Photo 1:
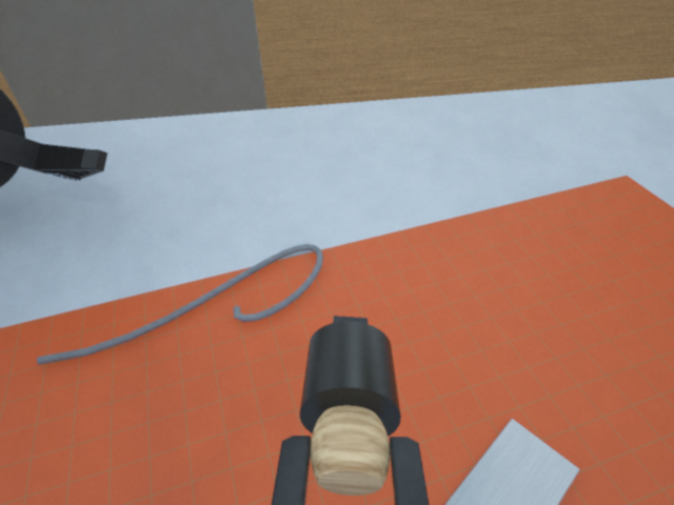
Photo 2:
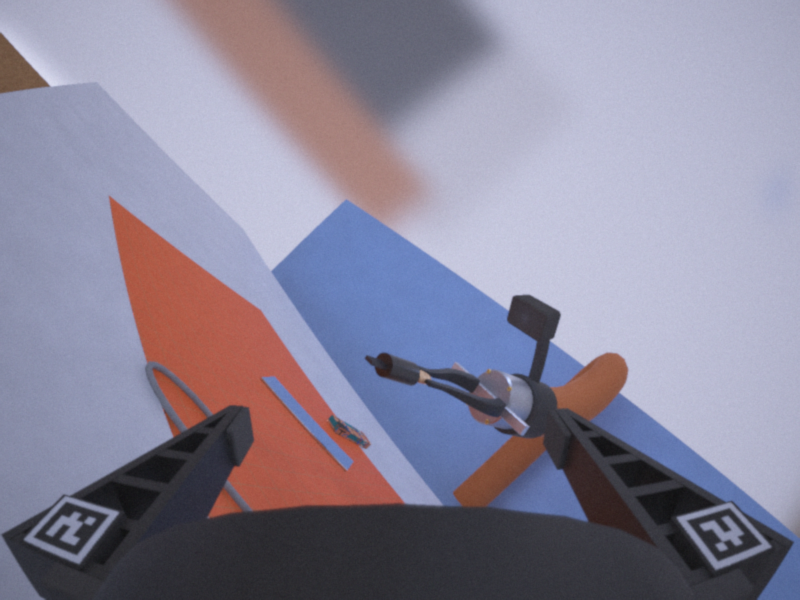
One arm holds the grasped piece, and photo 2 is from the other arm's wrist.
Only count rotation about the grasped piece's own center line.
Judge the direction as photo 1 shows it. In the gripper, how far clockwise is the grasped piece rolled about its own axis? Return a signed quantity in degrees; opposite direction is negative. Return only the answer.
4.1
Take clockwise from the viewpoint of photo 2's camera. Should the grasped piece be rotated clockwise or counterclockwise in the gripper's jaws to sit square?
clockwise
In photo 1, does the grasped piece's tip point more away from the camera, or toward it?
away
